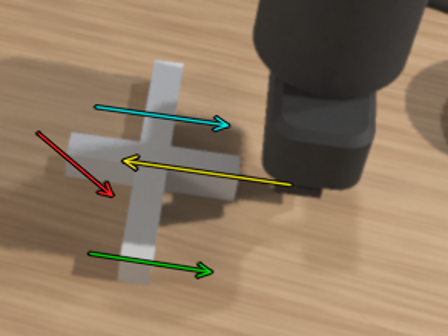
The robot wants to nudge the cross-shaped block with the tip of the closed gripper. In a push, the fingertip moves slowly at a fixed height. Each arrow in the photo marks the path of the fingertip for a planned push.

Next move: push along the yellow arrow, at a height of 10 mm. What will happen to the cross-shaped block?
It slides along with almost no turn.
